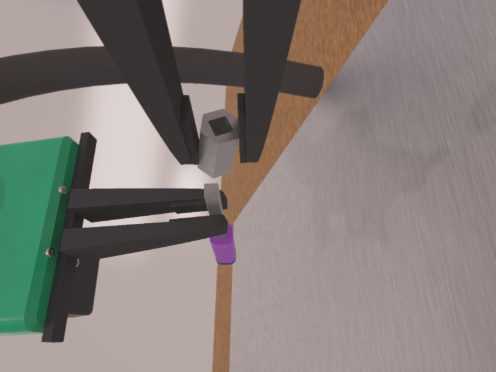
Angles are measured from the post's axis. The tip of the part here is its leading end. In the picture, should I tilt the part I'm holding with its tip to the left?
No
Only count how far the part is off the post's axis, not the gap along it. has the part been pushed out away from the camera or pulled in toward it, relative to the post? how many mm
pushed out away from the camera, 1.9 mm
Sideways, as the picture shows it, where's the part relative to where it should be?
Too far right
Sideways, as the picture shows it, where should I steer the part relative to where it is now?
Further left
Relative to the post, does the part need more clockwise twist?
Yes.
